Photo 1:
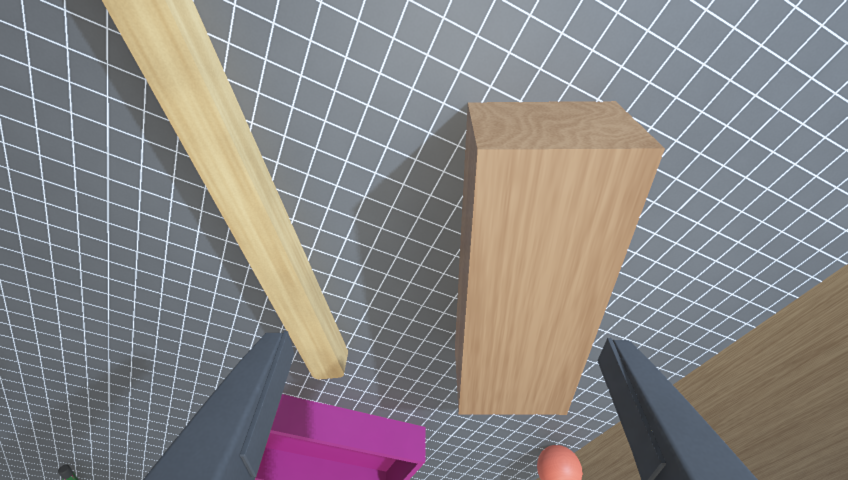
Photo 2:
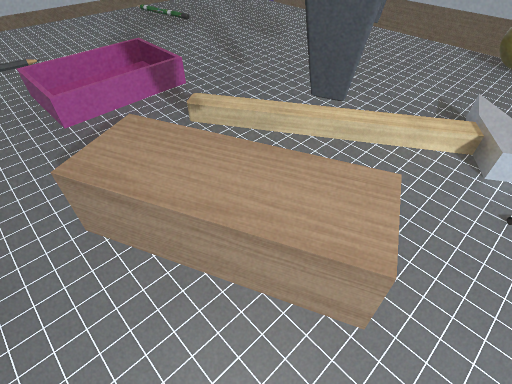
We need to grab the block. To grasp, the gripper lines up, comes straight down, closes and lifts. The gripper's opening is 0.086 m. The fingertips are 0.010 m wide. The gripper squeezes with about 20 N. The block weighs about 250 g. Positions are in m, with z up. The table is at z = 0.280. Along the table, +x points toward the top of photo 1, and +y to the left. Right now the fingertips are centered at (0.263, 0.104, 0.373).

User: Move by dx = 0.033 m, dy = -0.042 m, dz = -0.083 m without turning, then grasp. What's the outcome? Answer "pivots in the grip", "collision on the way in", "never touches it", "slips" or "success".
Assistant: success

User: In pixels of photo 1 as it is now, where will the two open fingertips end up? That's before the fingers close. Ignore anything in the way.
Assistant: (439, 115) and (661, 120)

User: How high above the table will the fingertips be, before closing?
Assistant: 0.010 m
